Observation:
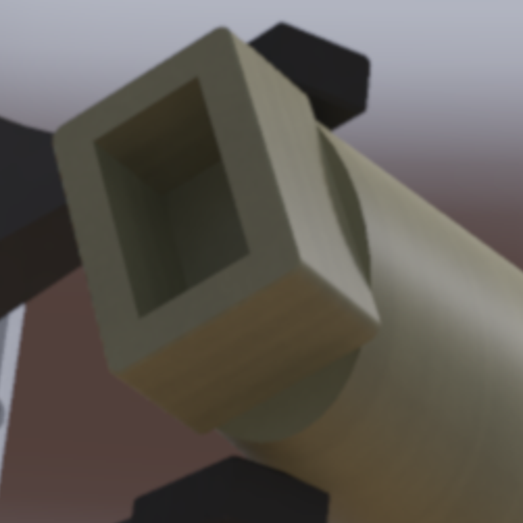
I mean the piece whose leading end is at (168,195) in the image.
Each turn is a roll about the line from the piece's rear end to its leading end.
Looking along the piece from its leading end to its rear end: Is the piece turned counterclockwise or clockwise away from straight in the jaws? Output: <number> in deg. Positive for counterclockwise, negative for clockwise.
23
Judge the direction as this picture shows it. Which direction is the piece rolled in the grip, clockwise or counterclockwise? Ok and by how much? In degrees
23° counterclockwise
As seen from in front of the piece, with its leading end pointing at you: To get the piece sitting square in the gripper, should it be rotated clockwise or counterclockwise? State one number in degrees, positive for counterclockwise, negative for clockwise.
-23
